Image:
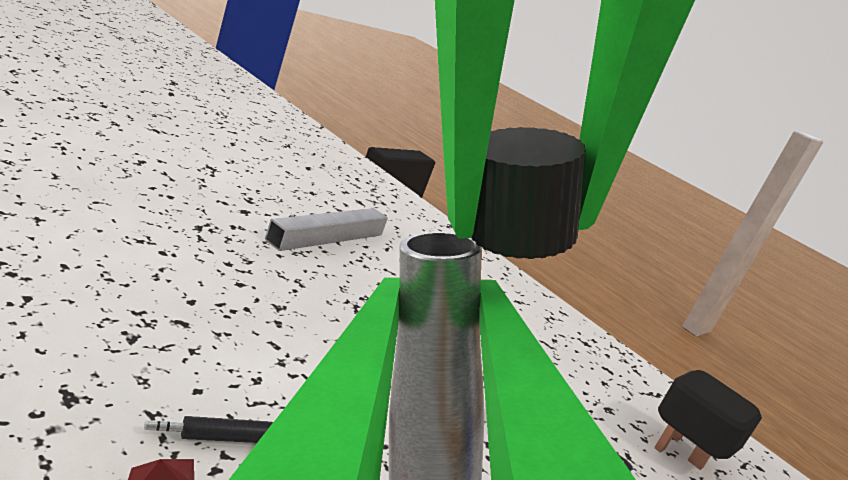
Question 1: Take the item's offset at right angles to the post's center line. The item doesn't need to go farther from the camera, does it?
No, it doesn't.
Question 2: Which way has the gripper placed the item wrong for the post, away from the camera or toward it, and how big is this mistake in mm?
Away from the camera, 2.9 mm.
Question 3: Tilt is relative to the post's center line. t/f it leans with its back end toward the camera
true
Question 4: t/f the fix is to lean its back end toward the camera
false
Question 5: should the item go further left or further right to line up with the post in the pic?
further left
